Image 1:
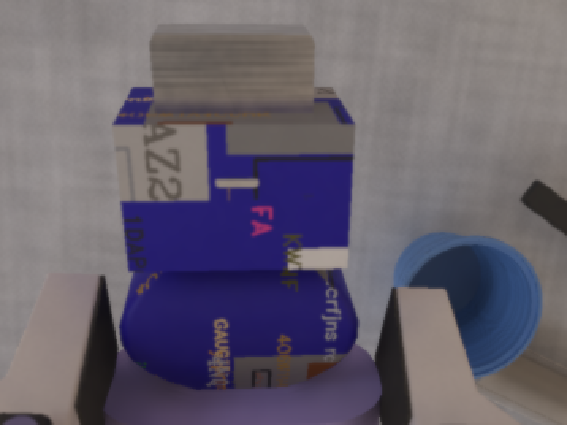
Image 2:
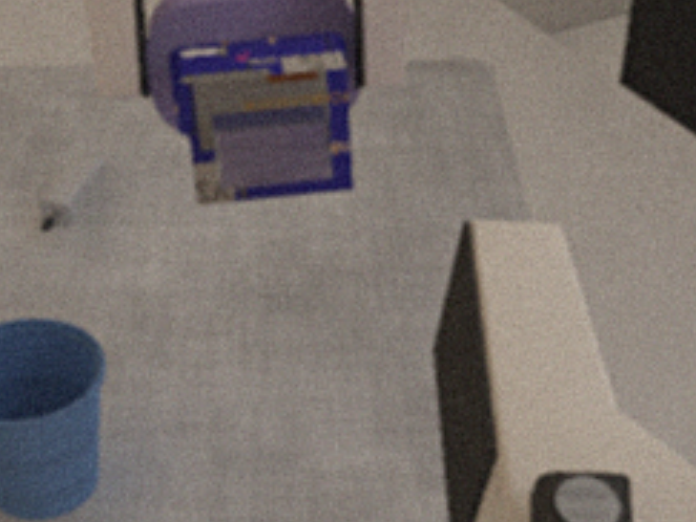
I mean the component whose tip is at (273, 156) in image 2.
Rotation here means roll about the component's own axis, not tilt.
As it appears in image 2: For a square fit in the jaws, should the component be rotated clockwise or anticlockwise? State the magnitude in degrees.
Clockwise, 3°

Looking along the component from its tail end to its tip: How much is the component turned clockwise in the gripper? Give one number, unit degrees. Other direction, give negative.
3
